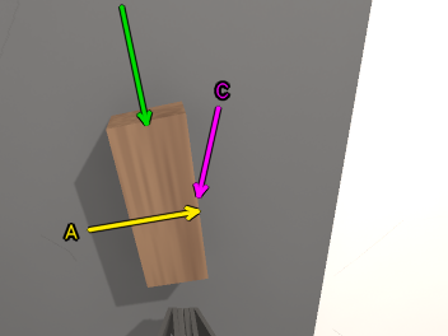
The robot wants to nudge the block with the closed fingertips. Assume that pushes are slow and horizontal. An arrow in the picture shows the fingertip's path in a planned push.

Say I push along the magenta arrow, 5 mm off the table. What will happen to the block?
It slides along with almost no turn.
